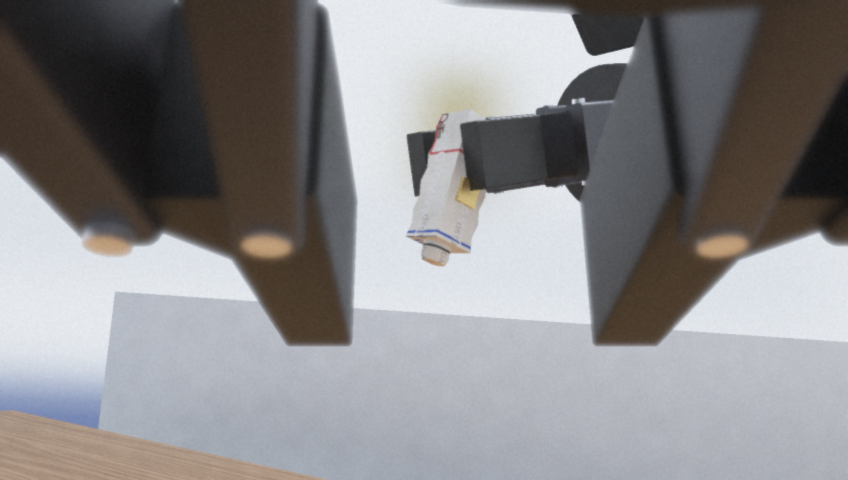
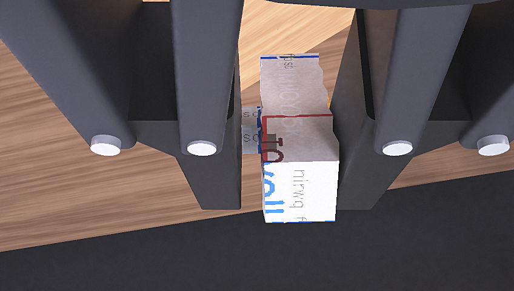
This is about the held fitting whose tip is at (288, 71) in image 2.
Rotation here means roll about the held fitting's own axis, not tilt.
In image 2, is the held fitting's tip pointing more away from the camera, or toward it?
away
